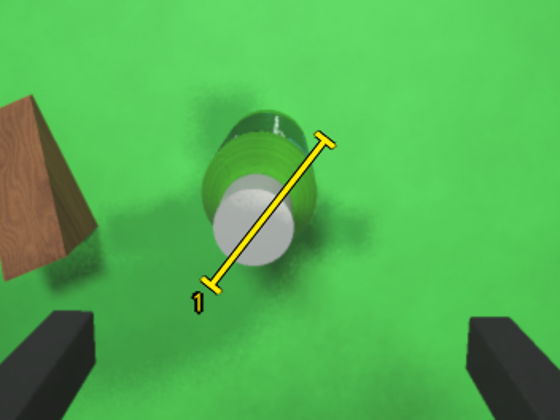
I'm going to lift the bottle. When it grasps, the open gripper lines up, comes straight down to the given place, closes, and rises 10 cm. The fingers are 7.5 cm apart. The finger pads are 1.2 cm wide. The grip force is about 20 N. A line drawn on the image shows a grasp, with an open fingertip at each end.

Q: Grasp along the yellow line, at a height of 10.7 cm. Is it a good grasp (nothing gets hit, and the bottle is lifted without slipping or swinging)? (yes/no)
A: yes
